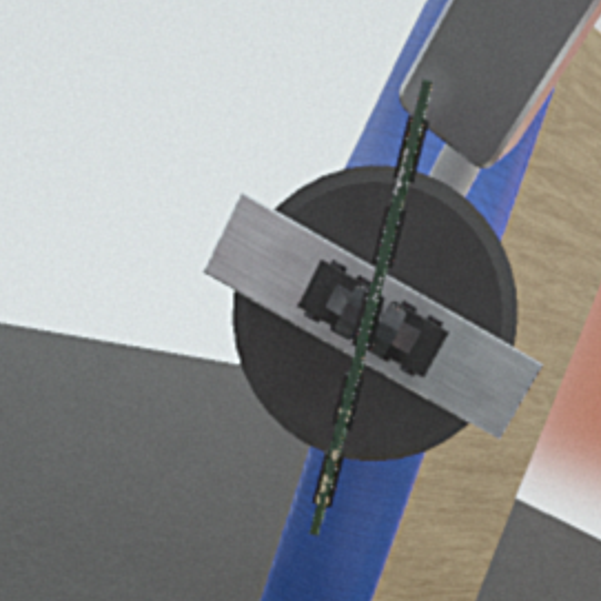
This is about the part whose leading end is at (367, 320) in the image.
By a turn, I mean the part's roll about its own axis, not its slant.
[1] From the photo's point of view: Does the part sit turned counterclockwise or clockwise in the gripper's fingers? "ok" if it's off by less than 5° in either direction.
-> Counterclockwise

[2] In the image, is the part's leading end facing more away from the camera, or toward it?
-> Toward

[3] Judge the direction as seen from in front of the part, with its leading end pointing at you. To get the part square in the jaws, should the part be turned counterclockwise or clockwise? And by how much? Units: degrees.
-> Clockwise, 14°
